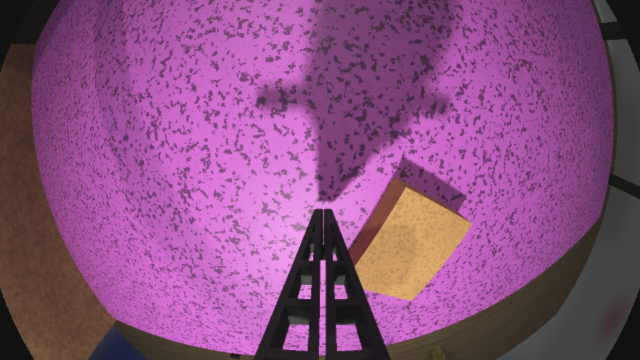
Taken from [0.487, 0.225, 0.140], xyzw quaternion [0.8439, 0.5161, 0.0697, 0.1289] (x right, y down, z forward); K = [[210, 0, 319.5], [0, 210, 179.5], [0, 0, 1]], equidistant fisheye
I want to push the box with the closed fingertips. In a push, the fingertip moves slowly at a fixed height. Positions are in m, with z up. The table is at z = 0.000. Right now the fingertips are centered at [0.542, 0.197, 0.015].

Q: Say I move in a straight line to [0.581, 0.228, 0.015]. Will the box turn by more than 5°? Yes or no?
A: No

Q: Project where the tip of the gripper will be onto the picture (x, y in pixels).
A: [385, 239]

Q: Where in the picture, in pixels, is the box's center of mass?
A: [406, 247]

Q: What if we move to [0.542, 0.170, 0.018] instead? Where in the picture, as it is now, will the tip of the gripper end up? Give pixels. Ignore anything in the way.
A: [287, 233]
